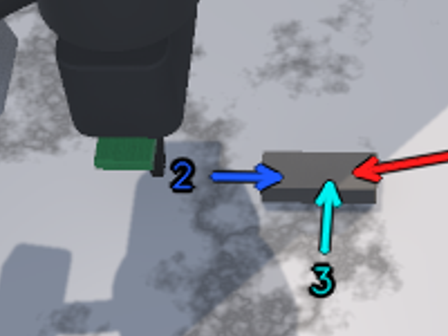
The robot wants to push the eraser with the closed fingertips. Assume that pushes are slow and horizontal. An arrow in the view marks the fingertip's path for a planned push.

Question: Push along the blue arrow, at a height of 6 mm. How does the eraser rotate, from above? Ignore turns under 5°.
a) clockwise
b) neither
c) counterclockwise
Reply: b
